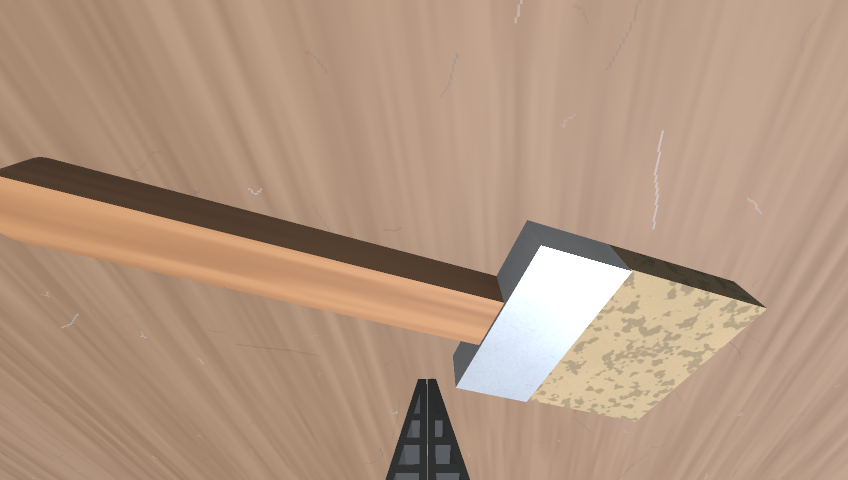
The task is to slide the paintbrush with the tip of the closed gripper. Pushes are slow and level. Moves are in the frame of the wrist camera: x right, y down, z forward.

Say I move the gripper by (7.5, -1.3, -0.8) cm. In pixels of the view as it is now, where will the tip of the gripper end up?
(645, 367)

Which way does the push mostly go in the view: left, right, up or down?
right

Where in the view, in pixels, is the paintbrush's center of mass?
(481, 309)

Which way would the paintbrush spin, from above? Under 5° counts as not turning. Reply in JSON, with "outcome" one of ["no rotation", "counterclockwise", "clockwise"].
{"outcome": "counterclockwise"}

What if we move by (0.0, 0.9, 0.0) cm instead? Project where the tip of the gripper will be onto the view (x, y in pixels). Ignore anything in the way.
(427, 417)
